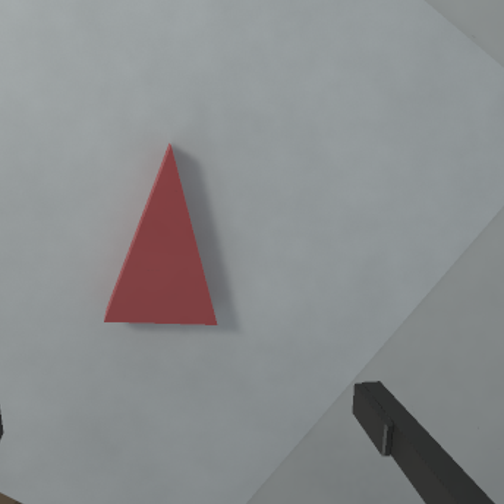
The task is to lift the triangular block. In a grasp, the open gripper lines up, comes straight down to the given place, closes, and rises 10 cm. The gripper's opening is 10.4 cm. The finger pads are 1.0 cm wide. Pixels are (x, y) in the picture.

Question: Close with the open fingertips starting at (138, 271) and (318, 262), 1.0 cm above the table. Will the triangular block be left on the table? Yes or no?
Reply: Yes
